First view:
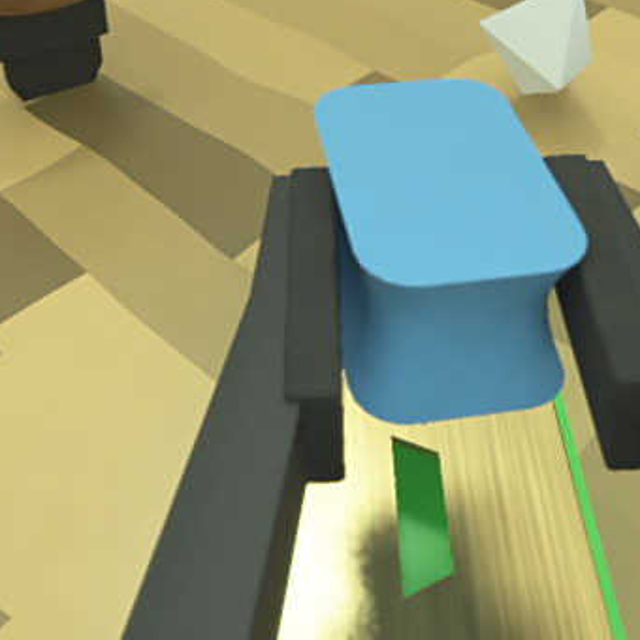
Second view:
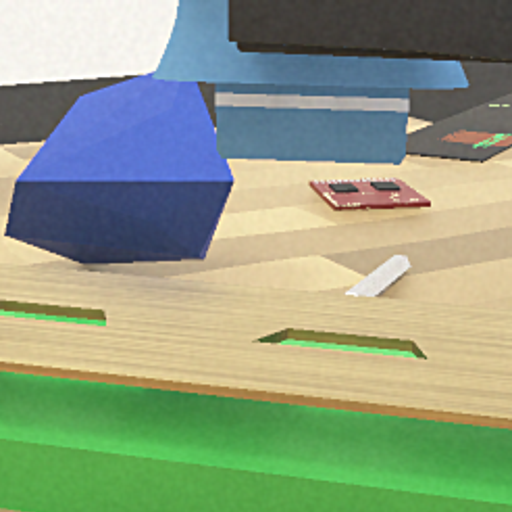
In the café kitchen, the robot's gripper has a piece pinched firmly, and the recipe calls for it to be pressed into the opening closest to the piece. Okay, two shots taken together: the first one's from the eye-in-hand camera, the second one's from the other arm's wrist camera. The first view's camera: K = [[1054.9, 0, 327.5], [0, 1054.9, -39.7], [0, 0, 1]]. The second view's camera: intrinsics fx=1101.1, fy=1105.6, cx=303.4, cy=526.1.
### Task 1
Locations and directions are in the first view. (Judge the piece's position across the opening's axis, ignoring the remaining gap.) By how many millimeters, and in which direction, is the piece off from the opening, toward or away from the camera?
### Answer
5.5 mm away from the camera
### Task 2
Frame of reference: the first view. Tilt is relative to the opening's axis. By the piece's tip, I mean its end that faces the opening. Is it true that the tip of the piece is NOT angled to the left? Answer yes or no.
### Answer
no
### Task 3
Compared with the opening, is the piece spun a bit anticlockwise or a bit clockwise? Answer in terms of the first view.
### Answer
anticlockwise
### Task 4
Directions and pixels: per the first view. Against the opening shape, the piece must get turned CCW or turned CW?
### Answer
CW
